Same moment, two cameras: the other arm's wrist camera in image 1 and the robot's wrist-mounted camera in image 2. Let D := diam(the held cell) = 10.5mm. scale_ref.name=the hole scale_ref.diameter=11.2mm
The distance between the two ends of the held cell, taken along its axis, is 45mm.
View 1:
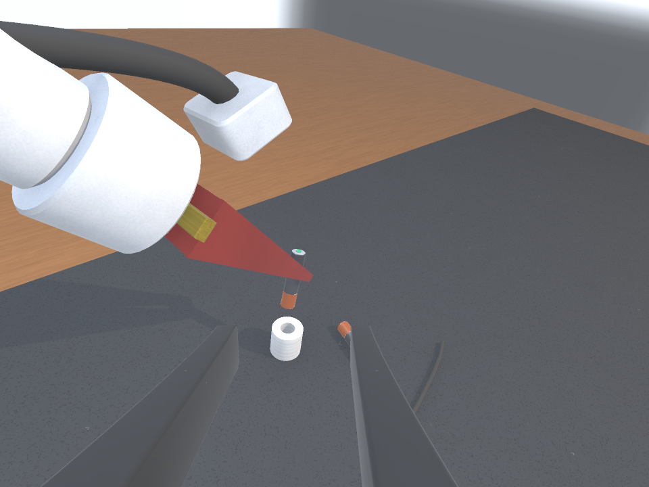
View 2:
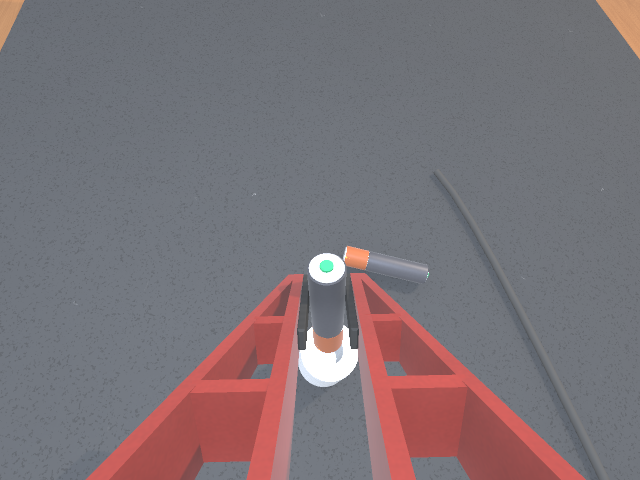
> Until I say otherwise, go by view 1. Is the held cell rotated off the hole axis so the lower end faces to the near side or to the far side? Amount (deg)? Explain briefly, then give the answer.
If it were straight, the held cell would be seen about 46° from end-on
It's seen about 60° from end-on
Its top leans 60 - 46 = 14° to the far side, so its lower end points to the near side
Final answer: 14° to the near side
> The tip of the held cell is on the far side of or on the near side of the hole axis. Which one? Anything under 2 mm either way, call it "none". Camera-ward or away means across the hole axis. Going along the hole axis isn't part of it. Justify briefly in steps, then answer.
View 1: lower end at [287, 305], hole at [287, 327]
View 2: lower end at [328, 339], hole at [330, 350]
Let g be the gap along the axis, d the offset away from view 1's camera, and s the offset to the right in view 1
s ≈ -2.1 mm
In view 1 it looks 15.9 mm out along the axis: 0.68 g + 0.73 d = 15.9
In view 2 it looks -2.8 mm across the axis (right is positive): -1.0 d + 0.08 s = -2.8
Solving: g = 20.6 mm, d = 2.6 mm
Final answer: Far side
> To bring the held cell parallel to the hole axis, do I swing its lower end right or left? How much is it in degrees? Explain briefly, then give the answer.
Lower end at [287, 305]
30 mm back along its center line: [295, 269]
If it were straight, that would be at [290, 274]
The difference has a component of 3.5 px right
At about 1.42 px/mm, that's 3.5 / 1.42 = 2.5 mm
Its top leans asin(2.5 / 30) = 5° that way, so its lower end points left
Final answer: 5° right
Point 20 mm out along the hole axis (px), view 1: [289, 308]
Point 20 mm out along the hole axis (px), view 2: [337, 340]
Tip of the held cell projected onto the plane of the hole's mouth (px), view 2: [321, 349]
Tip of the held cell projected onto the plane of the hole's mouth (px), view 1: [285, 324]
